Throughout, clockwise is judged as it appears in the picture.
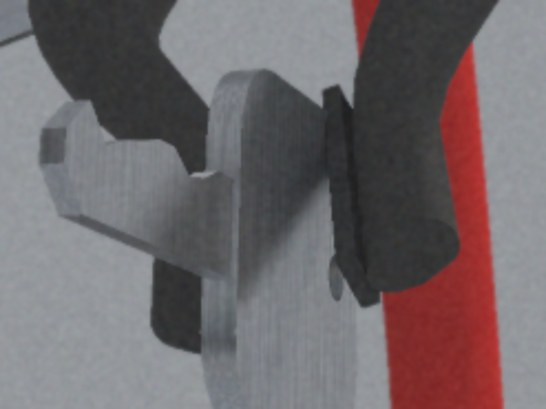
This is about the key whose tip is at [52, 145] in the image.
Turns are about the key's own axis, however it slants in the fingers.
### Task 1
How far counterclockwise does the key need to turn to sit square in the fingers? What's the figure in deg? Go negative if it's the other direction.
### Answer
17
